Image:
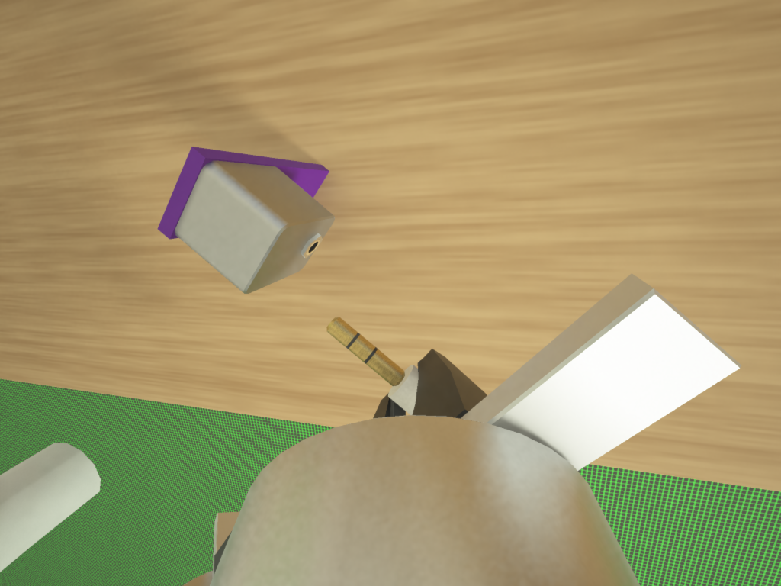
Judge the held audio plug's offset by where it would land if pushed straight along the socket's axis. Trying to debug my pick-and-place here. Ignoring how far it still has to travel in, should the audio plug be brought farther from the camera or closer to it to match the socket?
Farther
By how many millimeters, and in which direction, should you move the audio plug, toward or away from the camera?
47.1 mm away from the camera
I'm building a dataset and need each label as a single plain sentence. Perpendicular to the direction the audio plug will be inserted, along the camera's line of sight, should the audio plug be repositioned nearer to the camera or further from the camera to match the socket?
It should be repositioned further from the camera.
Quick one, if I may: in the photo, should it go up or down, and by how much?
Up, 17.8 mm
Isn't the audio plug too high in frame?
No
